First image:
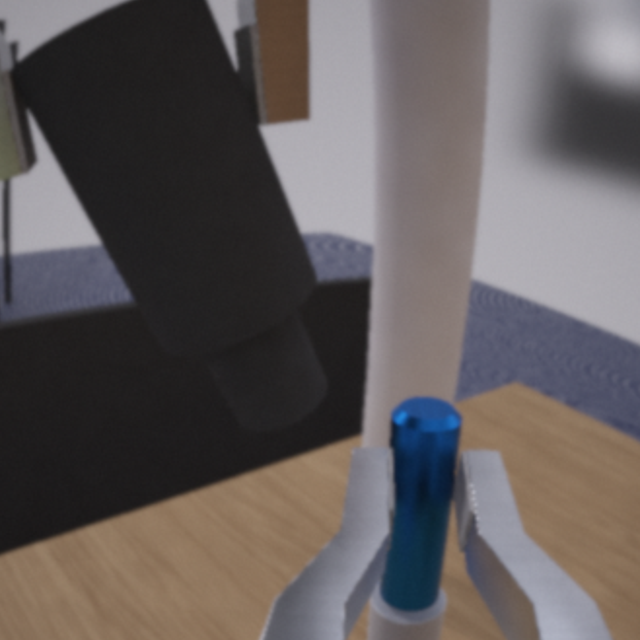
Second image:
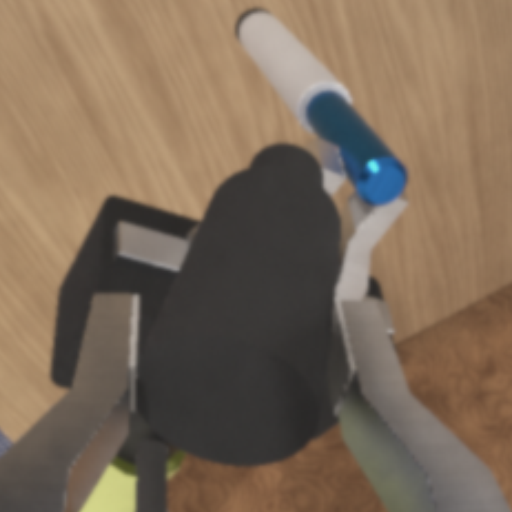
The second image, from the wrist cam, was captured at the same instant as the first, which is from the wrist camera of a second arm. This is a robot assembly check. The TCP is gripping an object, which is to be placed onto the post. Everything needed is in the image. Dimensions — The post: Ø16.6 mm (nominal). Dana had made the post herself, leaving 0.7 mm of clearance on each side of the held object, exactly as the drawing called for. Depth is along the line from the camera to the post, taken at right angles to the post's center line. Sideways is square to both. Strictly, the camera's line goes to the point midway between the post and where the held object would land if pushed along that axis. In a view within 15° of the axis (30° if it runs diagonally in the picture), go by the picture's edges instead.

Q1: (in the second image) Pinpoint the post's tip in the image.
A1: [385, 185]

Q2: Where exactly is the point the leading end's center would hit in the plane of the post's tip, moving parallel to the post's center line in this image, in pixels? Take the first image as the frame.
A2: [282, 417]

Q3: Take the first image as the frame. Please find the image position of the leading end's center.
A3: [282, 400]

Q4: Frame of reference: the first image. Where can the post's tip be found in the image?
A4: [427, 407]

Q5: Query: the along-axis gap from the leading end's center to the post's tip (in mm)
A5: 4.0 mm

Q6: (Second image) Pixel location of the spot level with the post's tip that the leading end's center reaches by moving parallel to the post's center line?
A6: [282, 169]

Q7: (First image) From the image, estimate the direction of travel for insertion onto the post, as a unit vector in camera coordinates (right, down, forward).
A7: [0.01, 0.89, 0.45]

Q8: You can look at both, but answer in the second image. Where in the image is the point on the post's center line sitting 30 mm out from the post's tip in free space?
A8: [426, 242]

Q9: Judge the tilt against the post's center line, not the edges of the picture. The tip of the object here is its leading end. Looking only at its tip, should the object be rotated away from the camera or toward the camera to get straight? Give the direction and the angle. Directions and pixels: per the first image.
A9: Toward the camera, 12°

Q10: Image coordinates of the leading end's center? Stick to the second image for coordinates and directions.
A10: [286, 176]

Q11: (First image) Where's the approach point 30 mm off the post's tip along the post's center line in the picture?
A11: [435, 277]

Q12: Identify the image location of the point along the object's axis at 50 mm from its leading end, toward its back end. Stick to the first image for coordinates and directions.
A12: [180, 188]

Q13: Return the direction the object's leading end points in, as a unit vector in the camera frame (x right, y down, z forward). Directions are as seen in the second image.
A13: [0.35, -0.64, 0.69]

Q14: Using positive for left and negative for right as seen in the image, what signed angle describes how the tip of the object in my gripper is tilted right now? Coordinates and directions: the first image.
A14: -19°

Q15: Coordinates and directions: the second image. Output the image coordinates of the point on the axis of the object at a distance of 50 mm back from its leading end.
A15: [256, 291]

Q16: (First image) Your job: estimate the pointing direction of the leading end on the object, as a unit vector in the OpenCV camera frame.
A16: [0.35, 0.74, 0.57]

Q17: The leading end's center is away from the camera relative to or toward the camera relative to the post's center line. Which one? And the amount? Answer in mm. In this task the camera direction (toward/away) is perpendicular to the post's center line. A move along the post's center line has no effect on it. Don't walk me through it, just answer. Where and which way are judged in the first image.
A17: Toward, 7.1 mm
